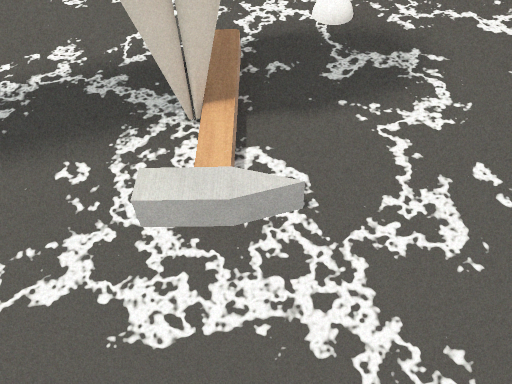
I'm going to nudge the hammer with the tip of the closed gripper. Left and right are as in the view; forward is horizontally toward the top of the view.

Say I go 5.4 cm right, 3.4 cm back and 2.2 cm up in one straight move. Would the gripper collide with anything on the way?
Yes.
